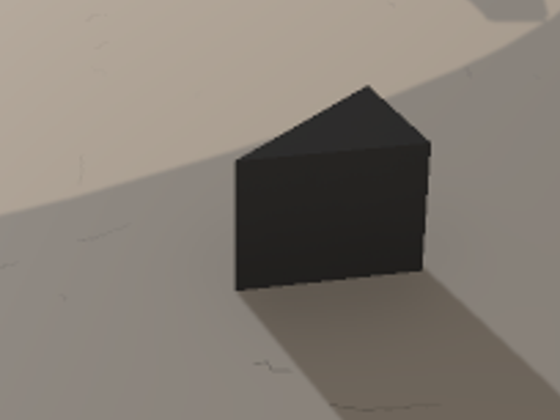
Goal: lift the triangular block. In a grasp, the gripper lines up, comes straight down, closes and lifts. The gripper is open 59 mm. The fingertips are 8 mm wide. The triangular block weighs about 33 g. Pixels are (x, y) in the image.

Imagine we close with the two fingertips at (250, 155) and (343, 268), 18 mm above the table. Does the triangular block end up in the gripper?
Yes
